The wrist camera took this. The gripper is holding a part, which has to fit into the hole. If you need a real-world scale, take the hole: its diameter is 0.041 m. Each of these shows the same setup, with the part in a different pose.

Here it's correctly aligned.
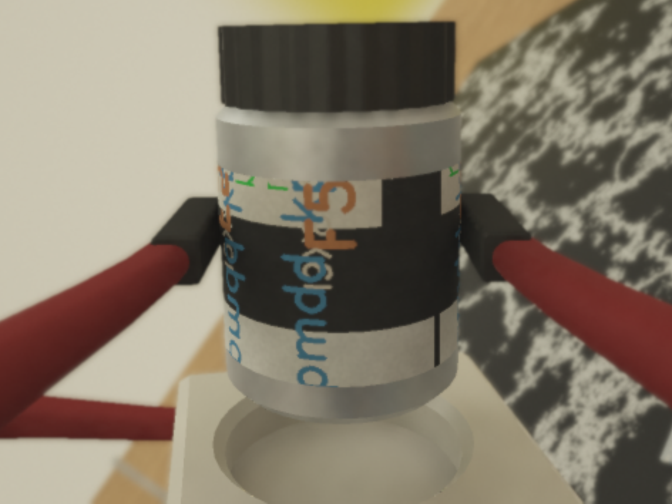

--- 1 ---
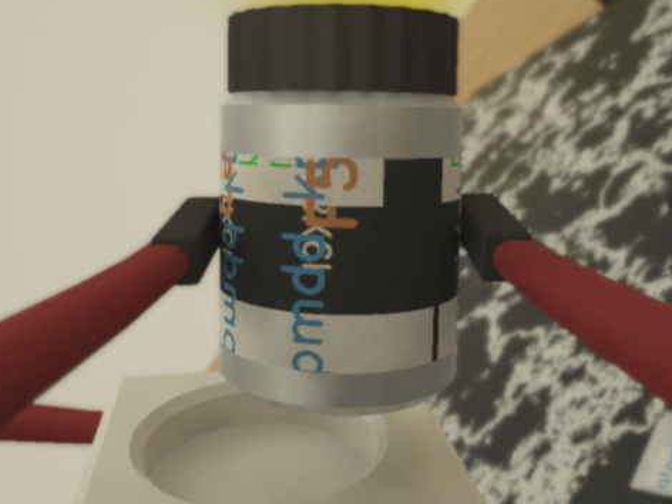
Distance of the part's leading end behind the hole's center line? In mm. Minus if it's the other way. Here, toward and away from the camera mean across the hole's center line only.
-5
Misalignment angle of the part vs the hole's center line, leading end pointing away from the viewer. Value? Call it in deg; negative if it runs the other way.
-4
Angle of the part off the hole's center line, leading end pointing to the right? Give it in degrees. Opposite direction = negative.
-1
